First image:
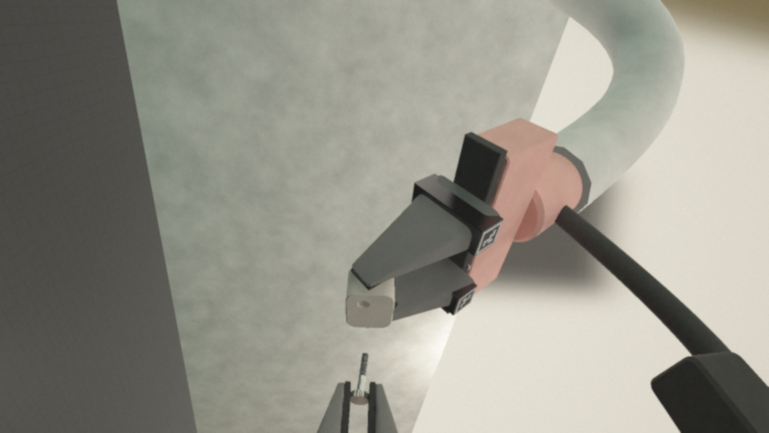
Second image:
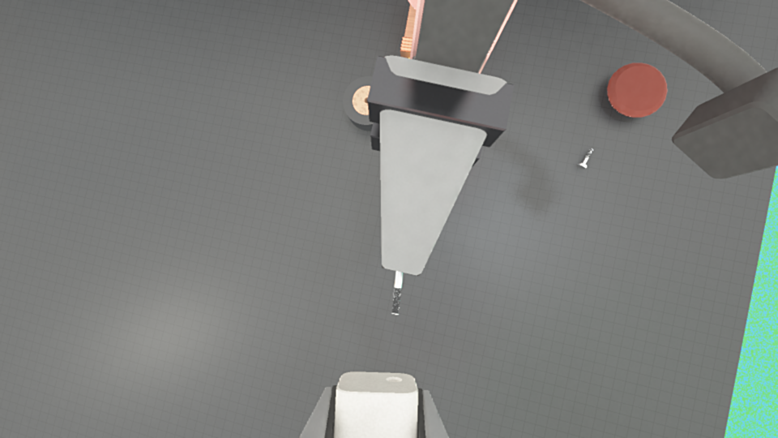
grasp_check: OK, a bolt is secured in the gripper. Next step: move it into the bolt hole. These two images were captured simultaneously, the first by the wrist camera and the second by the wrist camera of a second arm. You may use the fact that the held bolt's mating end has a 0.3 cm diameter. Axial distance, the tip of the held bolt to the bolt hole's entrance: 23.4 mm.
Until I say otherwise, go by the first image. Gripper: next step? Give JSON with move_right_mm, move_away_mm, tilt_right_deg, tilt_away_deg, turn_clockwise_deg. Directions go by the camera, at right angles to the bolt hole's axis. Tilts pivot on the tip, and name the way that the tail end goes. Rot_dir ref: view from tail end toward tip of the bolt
{"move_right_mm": -1.9, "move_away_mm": -0.6, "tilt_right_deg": 5, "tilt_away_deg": 5, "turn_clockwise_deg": 0}
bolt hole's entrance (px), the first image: (363, 304)
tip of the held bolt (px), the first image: (365, 354)
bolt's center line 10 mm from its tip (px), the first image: (362, 377)
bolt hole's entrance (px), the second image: (394, 379)
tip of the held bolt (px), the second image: (394, 314)
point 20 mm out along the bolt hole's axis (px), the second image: (395, 322)
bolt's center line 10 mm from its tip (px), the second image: (397, 286)
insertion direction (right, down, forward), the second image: [-0.04, 0.99, -0.14]
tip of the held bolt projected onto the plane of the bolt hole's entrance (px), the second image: (392, 381)
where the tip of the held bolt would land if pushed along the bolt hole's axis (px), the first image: (367, 305)

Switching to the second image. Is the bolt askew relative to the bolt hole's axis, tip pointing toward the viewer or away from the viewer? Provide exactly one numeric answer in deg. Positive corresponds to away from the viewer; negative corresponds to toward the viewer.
-5.7

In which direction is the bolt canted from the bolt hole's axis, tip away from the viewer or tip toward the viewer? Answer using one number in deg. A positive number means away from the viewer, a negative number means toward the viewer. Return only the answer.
-5.7
